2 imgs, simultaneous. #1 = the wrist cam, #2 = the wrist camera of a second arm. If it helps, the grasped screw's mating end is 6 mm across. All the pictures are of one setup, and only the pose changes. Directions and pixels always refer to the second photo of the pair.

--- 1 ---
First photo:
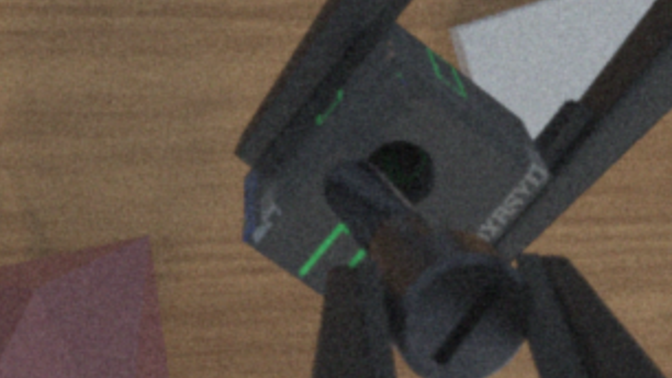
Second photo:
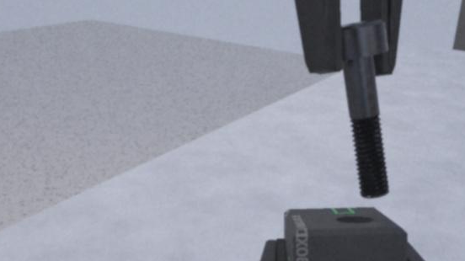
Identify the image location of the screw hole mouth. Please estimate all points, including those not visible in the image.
(354, 219)

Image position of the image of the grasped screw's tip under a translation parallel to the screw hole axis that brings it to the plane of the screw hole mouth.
(374, 216)

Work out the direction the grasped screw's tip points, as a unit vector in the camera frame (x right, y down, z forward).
[0.17, 0.93, 0.32]

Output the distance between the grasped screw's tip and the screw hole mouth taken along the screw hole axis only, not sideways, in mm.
4.6 mm

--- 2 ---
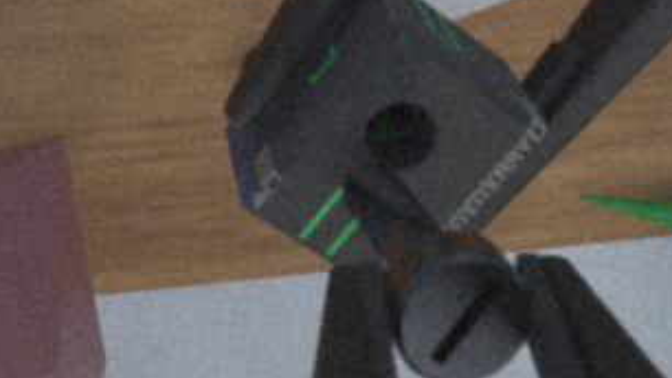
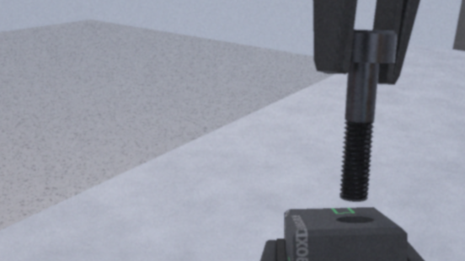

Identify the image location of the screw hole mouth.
(354, 219)

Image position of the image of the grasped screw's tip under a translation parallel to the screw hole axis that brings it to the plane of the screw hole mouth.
(353, 215)

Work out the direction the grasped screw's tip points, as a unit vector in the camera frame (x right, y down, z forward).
[-0.04, 0.95, 0.31]

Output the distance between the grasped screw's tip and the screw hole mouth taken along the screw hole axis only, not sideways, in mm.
3.5 mm

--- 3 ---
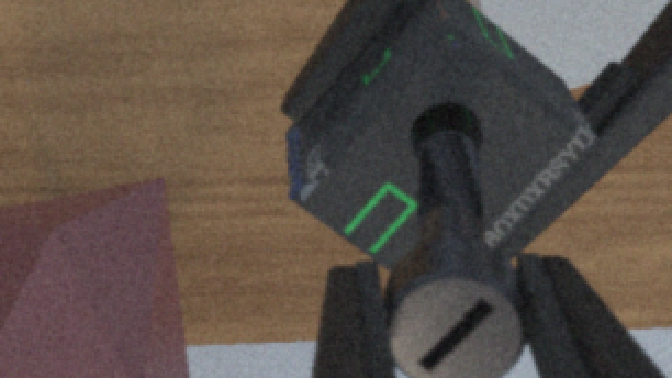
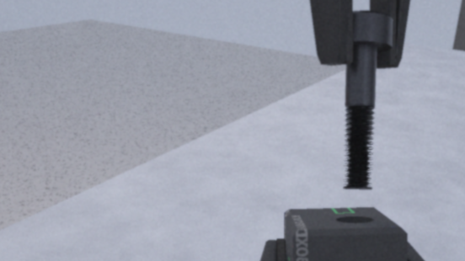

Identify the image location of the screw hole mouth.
(354, 219)

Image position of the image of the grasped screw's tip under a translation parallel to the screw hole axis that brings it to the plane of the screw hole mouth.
(357, 219)

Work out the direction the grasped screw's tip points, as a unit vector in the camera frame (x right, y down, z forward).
[-0.02, 1.00, 0.07]

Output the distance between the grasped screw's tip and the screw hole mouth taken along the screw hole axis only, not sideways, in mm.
5.9 mm

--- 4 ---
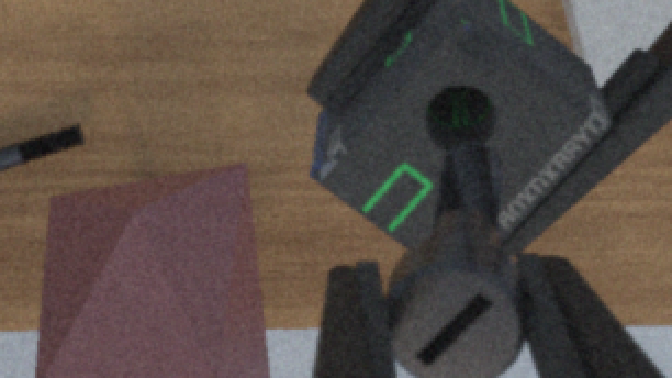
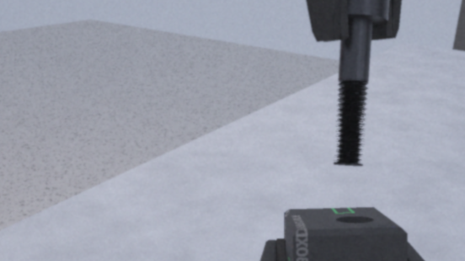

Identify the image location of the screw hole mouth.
(354, 219)

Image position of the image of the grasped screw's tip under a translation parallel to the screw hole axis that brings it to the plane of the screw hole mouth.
(347, 219)

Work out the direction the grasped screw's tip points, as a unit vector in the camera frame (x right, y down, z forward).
[-0.05, 0.99, 0.11]

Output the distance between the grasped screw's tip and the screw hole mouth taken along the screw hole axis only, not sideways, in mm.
10.5 mm
